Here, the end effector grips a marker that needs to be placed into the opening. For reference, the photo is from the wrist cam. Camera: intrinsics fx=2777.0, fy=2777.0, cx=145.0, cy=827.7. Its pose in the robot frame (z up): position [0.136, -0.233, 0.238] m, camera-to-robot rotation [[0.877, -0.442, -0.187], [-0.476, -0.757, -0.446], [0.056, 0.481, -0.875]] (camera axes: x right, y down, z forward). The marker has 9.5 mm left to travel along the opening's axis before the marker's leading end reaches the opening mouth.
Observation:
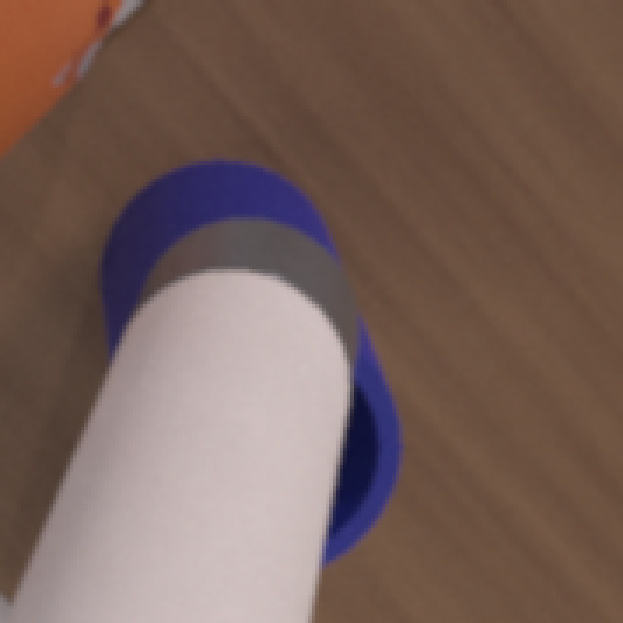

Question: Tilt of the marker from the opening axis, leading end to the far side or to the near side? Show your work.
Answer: Leading end at [249, 323]
30 mm back along its center line: [203, 479]
If it were straight, that would be at [294, 485]
The difference has a component of 26.9 px to the near side
At about 15.7 px/mm, that's 26.9 / 15.7 = 1.7 mm
Its tail end leans asin(1.7 / 30) = 3° that way, so its leading end points to the far side
Answer: far side

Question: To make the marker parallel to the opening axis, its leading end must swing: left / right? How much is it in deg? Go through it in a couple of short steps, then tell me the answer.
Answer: Leading end at [249, 323]
30 mm back along its center line: [203, 479]
If it were straight, that would be at [294, 485]
The difference has a component of 85.8 px left
At about 16.91 px/mm, that's 85.8 / 16.91 = 5.1 mm
Its tail end leans asin(5.1 / 30) = 10° that way, so its leading end points right
Answer: left, 10°

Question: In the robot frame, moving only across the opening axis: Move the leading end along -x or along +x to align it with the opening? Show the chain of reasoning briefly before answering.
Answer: Move right ≈ -1.5 mm, along [0.97, -0.23, 0.00]
Move to the far side ≈ 13.4 mm, along [-0.23, -0.97, 0.00]
x: -1.5 × 0.97 + 13.4 × -0.23 = -4.5 mm
Answer: -x

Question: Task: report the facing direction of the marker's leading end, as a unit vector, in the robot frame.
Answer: [0.15, -0.09, -0.98]

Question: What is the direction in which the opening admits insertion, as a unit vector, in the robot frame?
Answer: [0.00, 0.00, -1.00]

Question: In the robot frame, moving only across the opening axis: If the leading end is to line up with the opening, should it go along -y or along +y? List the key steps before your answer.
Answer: Move right ≈ -1.5 mm, along [0.97, -0.23, 0.00]
Move to the far side ≈ 13.4 mm, along [-0.23, -0.97, 0.00]
y: -1.5 × -0.23 + 13.4 × -0.97 = -12.7 mm
Answer: -y

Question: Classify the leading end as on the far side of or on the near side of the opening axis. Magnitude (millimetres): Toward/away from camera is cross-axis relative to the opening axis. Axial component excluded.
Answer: near side, 13.4 mm

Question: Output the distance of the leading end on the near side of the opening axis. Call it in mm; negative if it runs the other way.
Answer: 13.4

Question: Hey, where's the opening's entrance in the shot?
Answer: [262, 454]

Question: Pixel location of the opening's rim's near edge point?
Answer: [234, 346]

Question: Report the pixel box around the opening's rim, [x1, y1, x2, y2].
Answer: [146, 342, 379, 561]

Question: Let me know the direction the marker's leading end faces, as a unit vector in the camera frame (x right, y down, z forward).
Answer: [0.12, -0.47, 0.88]

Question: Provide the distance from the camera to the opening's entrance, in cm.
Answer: 20.8 cm

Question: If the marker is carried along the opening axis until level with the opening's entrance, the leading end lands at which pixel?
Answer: [237, 280]

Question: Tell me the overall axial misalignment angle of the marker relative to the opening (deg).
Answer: 10°
